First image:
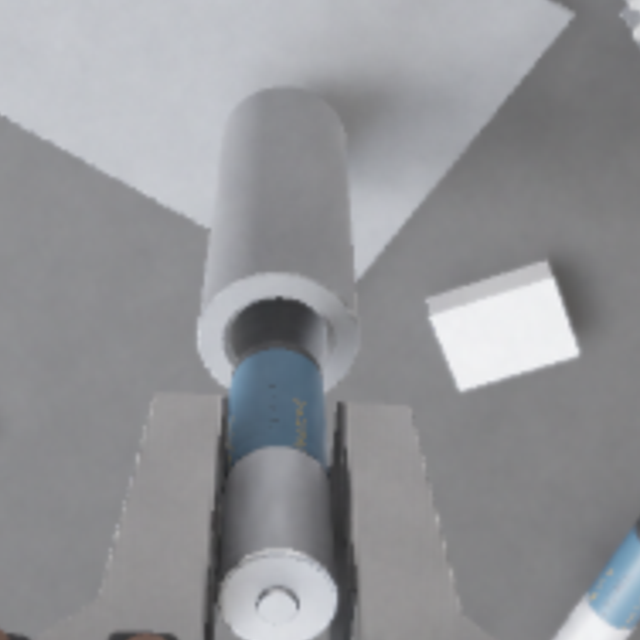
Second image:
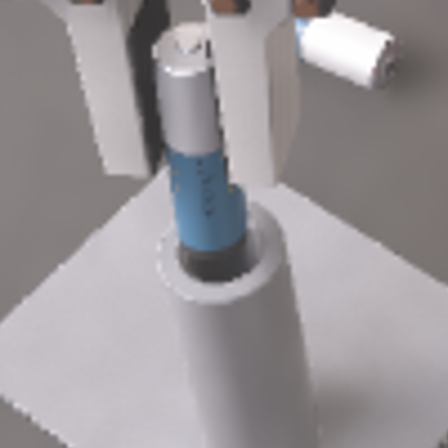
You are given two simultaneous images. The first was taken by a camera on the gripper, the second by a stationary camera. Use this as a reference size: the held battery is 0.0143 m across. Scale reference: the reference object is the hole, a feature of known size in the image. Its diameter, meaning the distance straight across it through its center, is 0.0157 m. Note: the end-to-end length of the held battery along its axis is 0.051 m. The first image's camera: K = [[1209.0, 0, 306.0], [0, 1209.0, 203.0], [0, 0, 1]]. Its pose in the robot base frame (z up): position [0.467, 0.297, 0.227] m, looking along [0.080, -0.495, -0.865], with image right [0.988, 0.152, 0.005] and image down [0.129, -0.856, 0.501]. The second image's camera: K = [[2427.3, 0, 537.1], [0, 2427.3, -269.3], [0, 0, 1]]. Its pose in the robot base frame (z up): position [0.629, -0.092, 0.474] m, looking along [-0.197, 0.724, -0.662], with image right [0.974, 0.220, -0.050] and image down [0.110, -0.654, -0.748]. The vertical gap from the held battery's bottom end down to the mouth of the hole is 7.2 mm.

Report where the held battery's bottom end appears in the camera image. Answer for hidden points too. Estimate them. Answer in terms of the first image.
[277, 380]

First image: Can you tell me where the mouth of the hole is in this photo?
[278, 341]

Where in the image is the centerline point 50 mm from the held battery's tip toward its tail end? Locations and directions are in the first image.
[277, 601]

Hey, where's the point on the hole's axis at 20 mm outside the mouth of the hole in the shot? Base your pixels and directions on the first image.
[276, 424]

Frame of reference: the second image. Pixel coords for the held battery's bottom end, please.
[214, 235]

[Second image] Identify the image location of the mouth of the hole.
[221, 248]

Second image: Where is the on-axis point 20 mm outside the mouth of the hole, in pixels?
[207, 187]

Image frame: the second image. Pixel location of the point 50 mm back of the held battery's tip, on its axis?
[189, 46]

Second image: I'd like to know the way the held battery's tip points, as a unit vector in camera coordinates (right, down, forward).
[0.02, 0.83, 0.56]

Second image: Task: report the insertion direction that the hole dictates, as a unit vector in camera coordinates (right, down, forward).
[0.05, 0.75, 0.66]

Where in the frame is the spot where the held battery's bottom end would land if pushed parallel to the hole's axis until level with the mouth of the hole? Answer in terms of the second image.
[219, 256]

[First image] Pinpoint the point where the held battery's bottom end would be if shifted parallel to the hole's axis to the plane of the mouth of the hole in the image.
[277, 351]

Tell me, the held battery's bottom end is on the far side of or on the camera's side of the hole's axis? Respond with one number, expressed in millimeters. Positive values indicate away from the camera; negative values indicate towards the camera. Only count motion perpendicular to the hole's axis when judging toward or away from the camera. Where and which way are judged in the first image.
2.0

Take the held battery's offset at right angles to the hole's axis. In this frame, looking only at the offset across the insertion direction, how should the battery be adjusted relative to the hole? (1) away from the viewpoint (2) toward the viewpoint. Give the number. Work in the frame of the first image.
2

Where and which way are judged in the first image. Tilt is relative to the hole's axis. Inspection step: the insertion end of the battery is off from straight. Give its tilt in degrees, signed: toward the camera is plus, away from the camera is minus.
-8°

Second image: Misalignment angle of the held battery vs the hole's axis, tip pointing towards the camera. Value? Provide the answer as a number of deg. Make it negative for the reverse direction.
7

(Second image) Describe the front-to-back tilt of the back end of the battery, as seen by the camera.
Leaning away from the camera
